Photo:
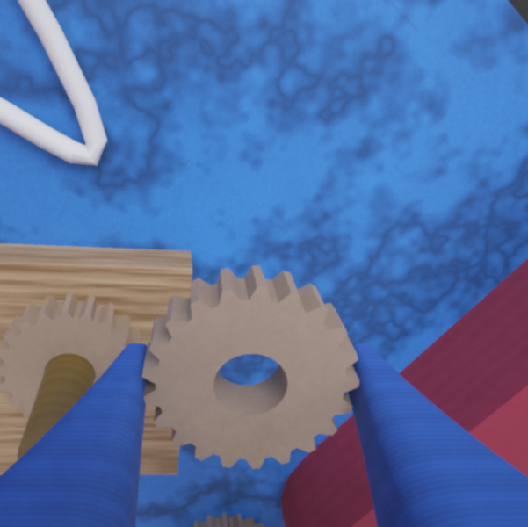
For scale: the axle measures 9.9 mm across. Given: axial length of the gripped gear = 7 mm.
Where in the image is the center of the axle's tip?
(48, 456)
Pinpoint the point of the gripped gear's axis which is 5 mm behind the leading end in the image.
(249, 376)
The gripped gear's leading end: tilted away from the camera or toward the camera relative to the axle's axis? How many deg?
3° away
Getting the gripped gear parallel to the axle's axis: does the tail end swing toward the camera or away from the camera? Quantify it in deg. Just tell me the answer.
3° away
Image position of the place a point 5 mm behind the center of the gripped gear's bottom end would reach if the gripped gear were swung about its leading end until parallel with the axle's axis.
(251, 377)
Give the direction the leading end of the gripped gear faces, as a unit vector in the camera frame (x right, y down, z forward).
[0.00, -0.38, 0.92]
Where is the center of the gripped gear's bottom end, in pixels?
(246, 357)
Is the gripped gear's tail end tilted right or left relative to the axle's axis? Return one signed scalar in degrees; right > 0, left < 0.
-4
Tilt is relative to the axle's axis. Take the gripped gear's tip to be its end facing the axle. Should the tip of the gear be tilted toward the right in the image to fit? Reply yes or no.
no
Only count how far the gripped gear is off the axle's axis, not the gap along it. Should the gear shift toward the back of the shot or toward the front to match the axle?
Toward the back
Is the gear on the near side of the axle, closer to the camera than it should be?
Yes
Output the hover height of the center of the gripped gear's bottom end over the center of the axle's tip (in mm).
1.4
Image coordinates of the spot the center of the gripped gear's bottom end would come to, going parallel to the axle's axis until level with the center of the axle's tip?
(245, 351)
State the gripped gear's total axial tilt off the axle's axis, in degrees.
5
